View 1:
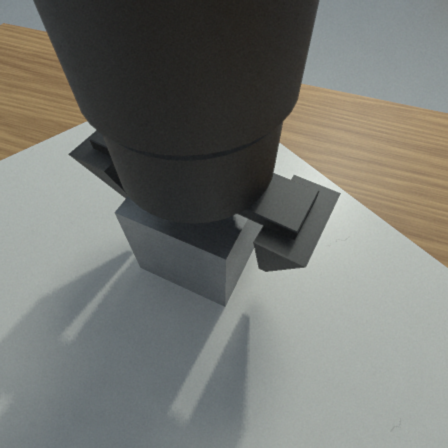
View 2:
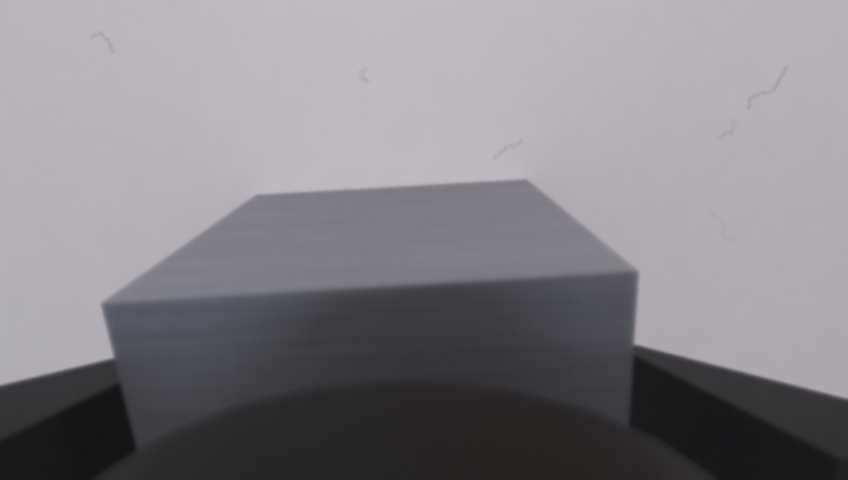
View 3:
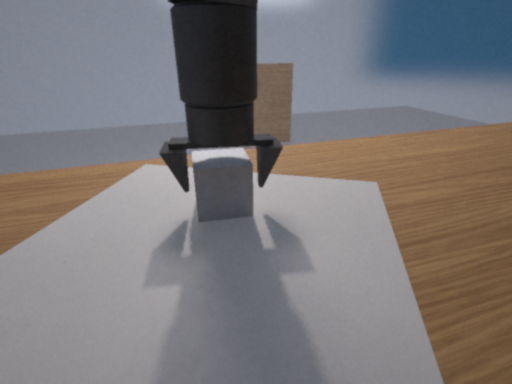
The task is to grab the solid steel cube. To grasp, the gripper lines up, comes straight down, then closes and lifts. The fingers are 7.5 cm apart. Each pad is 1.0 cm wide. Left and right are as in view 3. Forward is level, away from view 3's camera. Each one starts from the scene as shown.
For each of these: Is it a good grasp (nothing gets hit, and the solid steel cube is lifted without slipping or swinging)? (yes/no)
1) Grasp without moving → yes
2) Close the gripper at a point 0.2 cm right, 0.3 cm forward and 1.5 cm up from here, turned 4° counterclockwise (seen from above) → yes
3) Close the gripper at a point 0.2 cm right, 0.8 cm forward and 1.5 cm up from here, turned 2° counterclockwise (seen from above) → yes
